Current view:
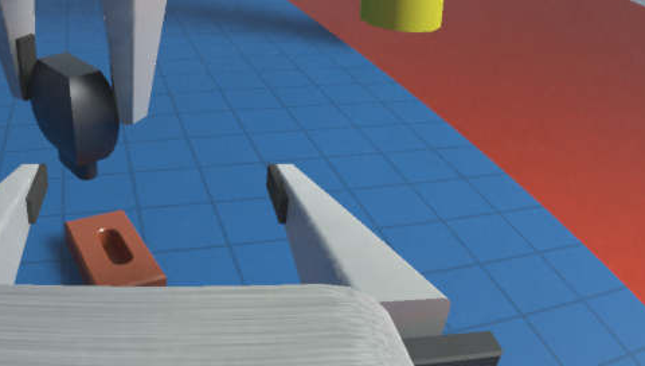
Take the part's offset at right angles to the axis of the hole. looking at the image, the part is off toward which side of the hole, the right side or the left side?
the left side
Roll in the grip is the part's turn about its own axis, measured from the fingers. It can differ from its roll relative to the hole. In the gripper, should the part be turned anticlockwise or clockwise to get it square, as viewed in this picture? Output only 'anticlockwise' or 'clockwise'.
anticlockwise
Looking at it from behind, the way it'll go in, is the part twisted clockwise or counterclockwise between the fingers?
clockwise
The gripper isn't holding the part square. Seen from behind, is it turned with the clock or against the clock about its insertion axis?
It's turned with the clock.
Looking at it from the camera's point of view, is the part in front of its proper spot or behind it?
behind
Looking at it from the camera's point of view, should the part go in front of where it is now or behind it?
front
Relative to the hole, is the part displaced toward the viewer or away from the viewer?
Away from the viewer
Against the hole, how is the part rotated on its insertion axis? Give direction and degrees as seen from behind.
Anticlockwise 11.1°
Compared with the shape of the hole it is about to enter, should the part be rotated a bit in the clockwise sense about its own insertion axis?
Yes
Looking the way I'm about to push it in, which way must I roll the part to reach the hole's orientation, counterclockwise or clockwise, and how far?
Clockwise, 11.1°.
